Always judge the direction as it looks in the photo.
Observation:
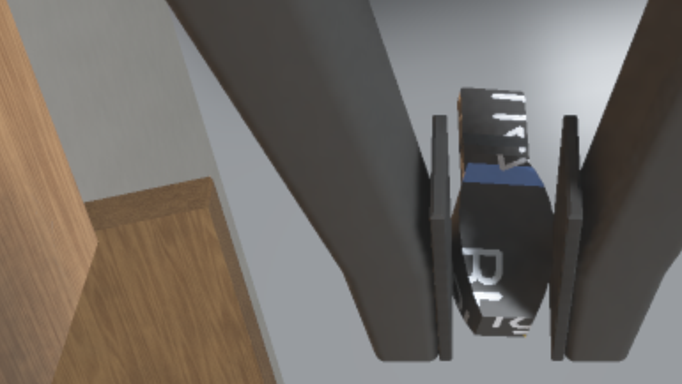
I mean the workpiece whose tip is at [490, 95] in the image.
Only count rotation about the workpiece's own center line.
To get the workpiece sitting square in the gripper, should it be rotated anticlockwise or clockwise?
anticlockwise
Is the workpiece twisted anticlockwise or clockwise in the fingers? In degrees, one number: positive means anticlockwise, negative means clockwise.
-10
